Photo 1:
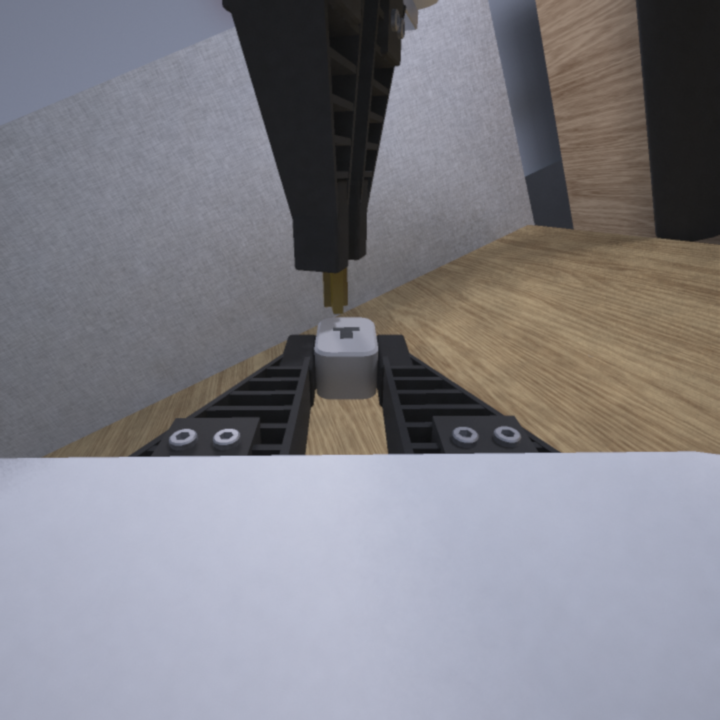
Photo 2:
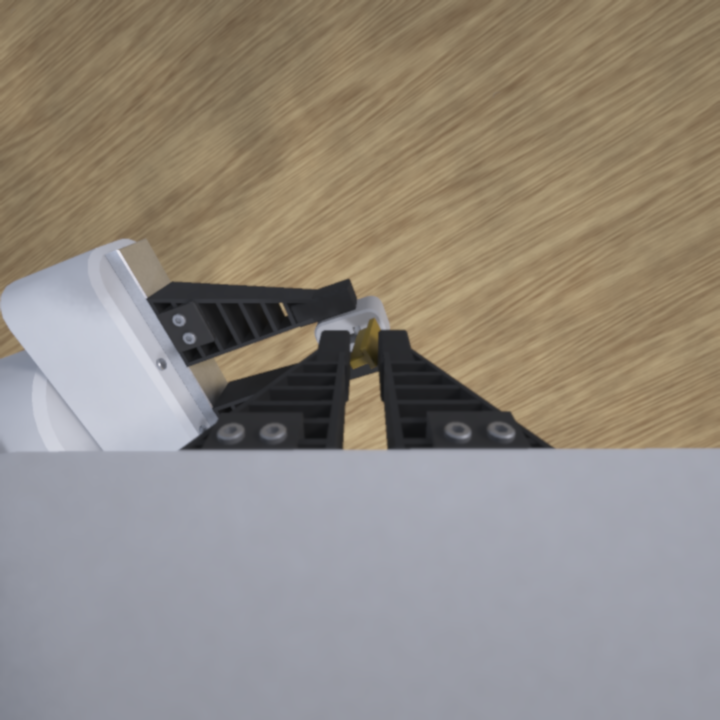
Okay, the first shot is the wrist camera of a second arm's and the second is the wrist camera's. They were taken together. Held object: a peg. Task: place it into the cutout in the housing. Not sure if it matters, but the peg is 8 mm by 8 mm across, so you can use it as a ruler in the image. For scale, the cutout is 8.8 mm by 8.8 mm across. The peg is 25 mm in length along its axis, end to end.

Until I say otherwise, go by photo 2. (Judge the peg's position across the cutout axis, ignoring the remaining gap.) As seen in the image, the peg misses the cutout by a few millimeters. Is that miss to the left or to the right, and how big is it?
To the right, 6.2 mm
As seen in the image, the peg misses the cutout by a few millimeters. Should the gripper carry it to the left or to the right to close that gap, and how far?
To the left, 6.2 mm
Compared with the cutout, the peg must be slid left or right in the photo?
Left
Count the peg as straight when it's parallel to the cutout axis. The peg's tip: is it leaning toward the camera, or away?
toward
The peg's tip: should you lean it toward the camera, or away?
away
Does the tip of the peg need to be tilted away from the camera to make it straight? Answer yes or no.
yes
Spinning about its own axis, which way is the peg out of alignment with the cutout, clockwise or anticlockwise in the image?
It's out anticlockwise.
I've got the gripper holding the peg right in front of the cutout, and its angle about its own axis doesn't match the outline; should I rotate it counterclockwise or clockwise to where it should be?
Rotate it 9° clockwise.
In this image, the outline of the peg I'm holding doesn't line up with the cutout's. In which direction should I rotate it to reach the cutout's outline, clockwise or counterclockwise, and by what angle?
Clockwise, 9°.
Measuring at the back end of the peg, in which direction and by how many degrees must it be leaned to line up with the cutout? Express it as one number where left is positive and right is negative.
-5°
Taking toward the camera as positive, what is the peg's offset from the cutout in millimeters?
6.8 mm
